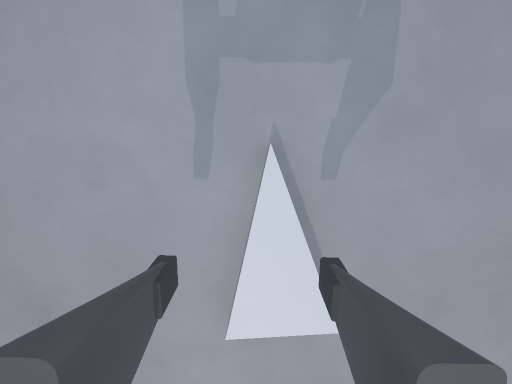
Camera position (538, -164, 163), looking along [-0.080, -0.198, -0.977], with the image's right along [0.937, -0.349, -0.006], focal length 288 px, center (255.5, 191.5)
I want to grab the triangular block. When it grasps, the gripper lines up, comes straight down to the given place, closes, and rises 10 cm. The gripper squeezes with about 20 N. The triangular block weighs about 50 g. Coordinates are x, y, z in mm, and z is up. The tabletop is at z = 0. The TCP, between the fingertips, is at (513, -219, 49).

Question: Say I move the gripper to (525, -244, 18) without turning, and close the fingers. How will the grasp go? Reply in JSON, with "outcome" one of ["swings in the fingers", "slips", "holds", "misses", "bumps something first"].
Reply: {"outcome": "misses"}

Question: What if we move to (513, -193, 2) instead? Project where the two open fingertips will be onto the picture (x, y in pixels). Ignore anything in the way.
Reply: (181, 192) and (288, 193)

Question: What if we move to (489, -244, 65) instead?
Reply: (137, 363) and (289, 365)
